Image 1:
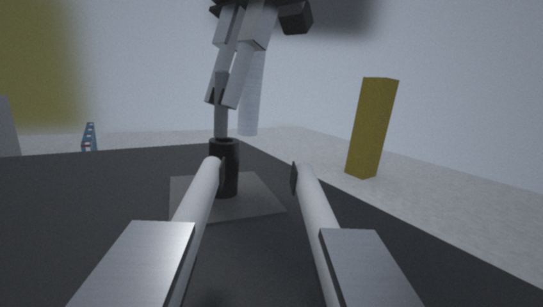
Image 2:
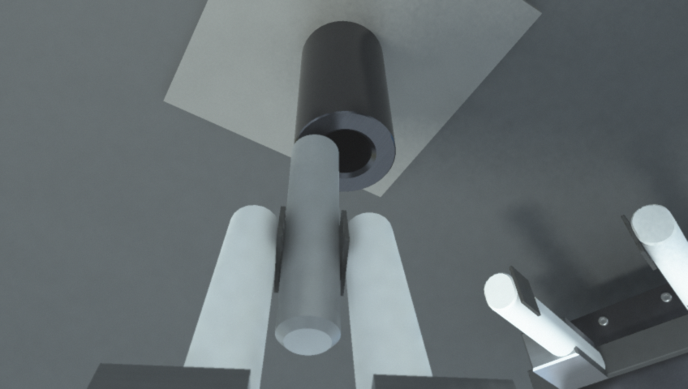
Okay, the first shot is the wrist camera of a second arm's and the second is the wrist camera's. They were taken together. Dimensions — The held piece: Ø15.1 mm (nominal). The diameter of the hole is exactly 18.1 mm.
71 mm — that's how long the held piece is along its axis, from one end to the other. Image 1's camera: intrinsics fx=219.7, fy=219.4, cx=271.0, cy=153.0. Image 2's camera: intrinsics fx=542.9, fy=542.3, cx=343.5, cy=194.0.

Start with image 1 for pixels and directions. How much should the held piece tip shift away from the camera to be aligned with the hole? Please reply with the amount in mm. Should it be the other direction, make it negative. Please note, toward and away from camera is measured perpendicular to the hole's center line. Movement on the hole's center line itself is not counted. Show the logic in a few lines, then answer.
Image 1: tip at (220, 137), hole at (224, 140)
Image 2: tip at (315, 149), hole at (344, 154)
Let g be the gap along the axis, d the offset away from image 1's camera, and s the offset to the right in image 1
s ≈ -4.7 mm
In image 1 it looks 2.2 mm out along the axis: 0.97 g + 0.24 d = 2.2
In image 2 it looks -9.5 mm across the axis (right is positive): -0.73 d + 0.69 s = -9.5
Solving: g = 0.1 mm, d = 8.6 mm
Answer: -8.6
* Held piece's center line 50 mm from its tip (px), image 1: (221, 91)
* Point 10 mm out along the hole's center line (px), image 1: (225, 131)
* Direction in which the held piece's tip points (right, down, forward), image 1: [-0.09, 0.95, 0.29]
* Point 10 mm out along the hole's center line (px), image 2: (345, 174)
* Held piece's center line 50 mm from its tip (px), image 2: (310, 270)
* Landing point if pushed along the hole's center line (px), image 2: (315, 149)
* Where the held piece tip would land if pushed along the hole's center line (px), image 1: (220, 138)
